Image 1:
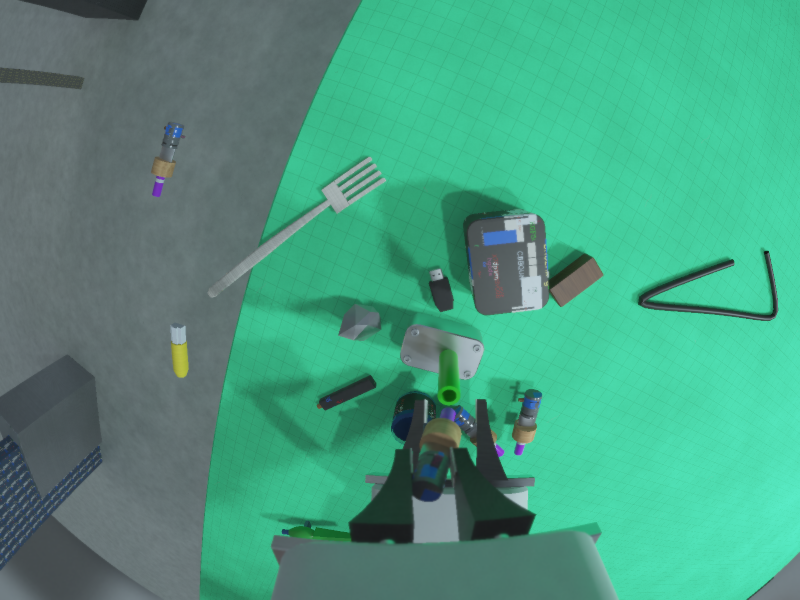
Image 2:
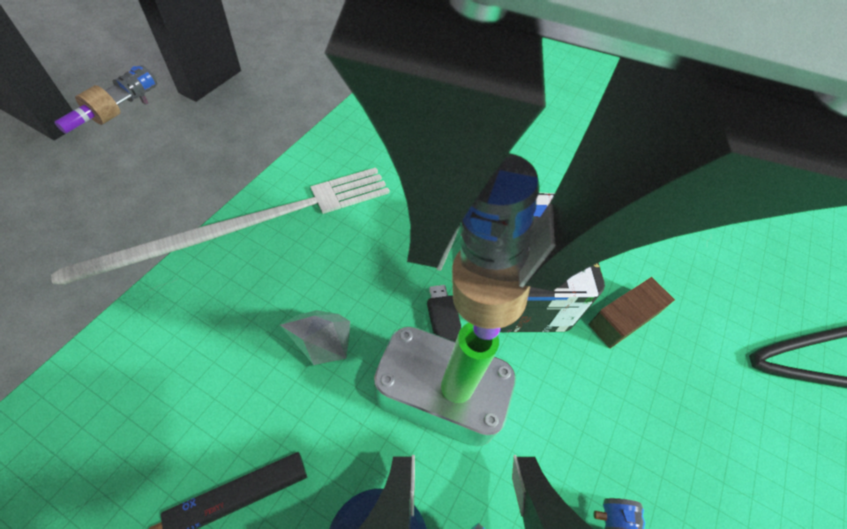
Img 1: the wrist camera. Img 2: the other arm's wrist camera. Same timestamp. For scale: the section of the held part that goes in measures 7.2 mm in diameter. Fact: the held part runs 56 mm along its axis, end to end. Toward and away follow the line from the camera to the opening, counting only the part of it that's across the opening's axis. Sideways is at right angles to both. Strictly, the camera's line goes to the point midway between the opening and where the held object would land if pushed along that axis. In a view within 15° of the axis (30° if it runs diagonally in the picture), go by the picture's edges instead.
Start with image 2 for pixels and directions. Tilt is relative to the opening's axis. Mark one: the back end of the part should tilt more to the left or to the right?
right
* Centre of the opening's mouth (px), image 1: (449,395)
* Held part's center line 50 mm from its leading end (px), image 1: (428,481)
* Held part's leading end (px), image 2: (486,327)
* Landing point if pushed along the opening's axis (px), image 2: (477,346)
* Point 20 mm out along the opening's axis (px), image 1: (449,417)
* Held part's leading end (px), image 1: (448,412)
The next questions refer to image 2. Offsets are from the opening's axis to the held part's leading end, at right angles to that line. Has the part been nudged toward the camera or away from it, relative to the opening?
Toward it
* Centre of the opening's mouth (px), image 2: (478,339)
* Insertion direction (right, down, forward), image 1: [0.11, -0.31, 0.94]
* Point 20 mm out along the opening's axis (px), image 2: (493,308)
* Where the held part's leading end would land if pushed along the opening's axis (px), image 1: (448,399)
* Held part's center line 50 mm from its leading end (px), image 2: (498,201)
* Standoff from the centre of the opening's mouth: 13 mm
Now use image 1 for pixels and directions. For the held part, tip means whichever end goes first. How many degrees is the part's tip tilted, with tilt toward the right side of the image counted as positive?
9°
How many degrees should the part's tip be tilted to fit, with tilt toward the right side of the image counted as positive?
-9°
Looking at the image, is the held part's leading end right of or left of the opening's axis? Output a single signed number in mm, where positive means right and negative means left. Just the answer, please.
0
